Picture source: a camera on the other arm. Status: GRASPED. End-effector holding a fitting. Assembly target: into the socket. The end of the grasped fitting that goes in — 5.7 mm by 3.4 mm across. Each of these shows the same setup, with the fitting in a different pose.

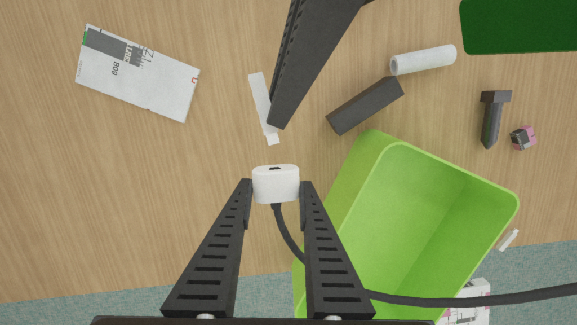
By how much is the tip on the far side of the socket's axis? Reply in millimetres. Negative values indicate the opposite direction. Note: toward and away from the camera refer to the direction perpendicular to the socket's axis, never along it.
0
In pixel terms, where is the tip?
[273, 143]
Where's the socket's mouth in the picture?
[274, 168]

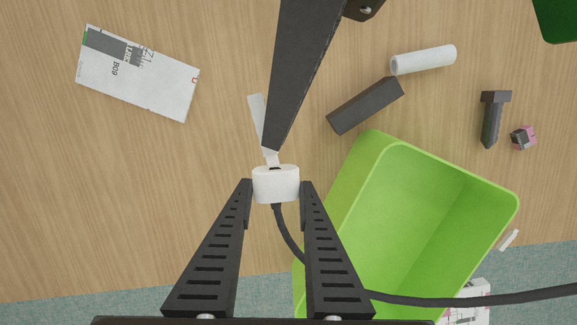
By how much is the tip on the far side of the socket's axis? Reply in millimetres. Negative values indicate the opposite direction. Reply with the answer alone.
-5
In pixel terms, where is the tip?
[274, 164]
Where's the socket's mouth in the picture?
[274, 168]

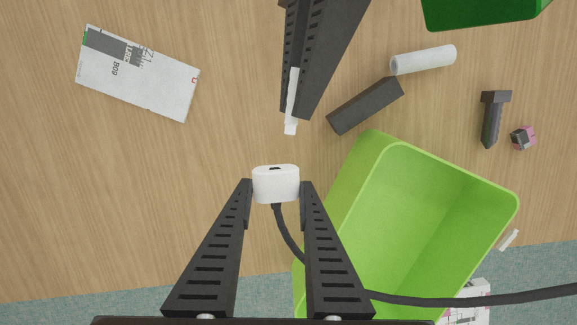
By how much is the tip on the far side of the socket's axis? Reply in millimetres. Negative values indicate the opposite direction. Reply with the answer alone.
9
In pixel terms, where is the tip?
[289, 134]
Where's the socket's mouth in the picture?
[274, 168]

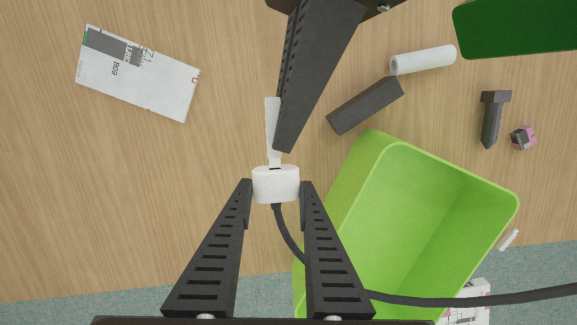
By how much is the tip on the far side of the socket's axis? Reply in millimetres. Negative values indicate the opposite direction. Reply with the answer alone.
0
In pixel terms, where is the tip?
[274, 166]
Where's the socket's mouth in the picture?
[274, 168]

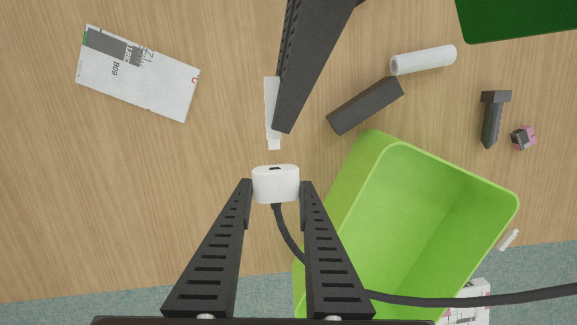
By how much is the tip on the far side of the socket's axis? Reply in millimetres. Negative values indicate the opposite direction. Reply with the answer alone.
0
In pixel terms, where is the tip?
[274, 148]
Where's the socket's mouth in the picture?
[274, 168]

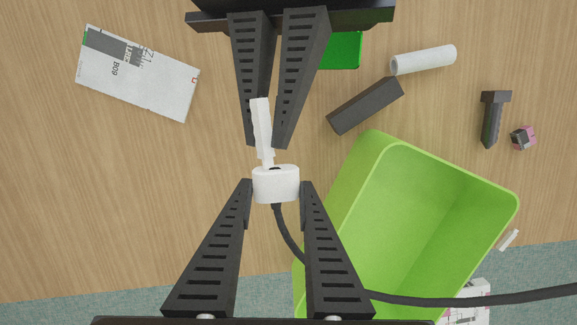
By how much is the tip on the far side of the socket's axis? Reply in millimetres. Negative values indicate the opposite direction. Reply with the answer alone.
0
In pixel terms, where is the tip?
[267, 167]
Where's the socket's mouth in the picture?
[274, 168]

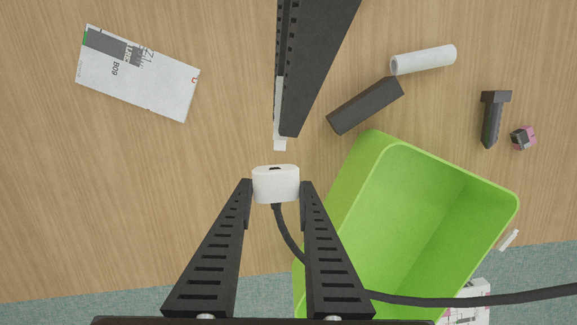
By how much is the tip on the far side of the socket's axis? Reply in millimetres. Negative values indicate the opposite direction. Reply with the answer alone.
-2
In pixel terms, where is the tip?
[279, 149]
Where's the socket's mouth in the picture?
[274, 168]
